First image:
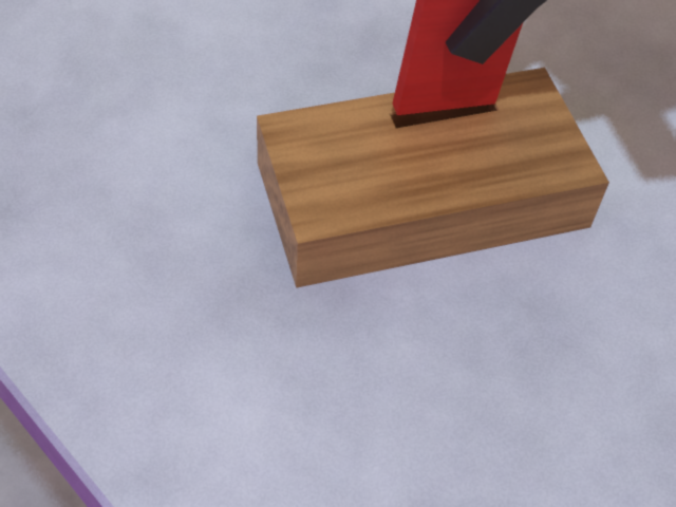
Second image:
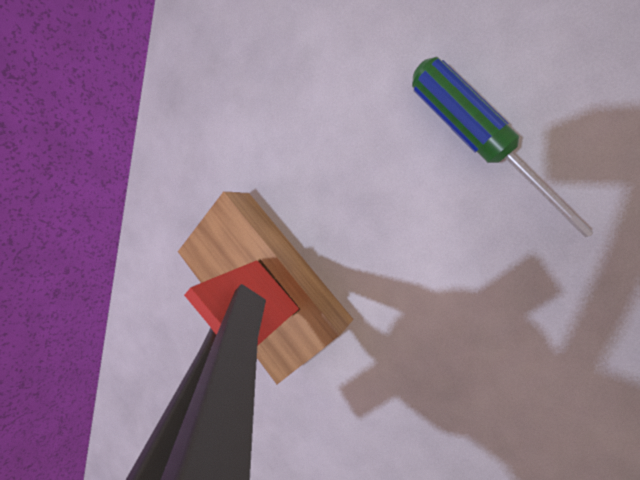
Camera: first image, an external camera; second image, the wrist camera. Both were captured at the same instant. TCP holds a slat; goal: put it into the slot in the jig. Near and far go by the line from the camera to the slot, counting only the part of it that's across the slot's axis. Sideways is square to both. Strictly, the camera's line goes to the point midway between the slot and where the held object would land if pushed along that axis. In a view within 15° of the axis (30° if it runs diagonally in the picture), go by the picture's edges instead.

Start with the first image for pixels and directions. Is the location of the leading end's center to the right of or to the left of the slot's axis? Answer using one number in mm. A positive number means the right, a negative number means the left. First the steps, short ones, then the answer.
Leading end at (444,104), slot at (444,111)
Gap along the axis ≈ 2.5 mm
Pushed straight in, it lands at (443,109)
Its miss has a component of 1.6 px to the left
Scale that way ≈ 3.06 px/mm
Offset = 1.6 / 3.06 = 0.5 mm
Final answer: -0.5

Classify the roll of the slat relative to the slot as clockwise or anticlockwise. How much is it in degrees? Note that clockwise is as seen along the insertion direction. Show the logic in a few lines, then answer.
Across its leading end, its midline runs from (394,109) to (492,98)
Matched to the slot, that would run from (394,109) to (492,98)
So it's rolled about 0°
Final answer: 0°

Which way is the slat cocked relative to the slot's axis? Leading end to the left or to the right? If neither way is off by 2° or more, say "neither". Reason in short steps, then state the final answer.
Leading end at (444,104)
30 mm back along its center line: (464,33)
If it were straight, that would be at (457,34)
The difference has a component of 6.6 px to the right
At about 3.32 px/mm, that's 6.6 / 3.32 = 2.0 mm
Its rear end leans asin(2.0 / 30) = 4° that way, so its leading end points to the left
Final answer: left

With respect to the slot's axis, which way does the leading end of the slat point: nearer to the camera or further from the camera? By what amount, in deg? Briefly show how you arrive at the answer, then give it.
If it were straight, the slat would be seen about 45° from end-on
It's seen about 47° from end-on
Its rear end leans 47 - 45 = 2° further from the camera, so its leading end points nearer to the camera
Final answer: nearer, 2°
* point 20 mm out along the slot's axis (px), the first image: (452,67)
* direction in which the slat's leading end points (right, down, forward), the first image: [-0.12, 0.60, 0.79]
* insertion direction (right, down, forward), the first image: [-0.05, 0.59, 0.81]
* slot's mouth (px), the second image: (276,287)
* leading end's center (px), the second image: (274,287)
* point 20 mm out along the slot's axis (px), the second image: (254,297)
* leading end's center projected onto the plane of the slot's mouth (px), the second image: (277,286)
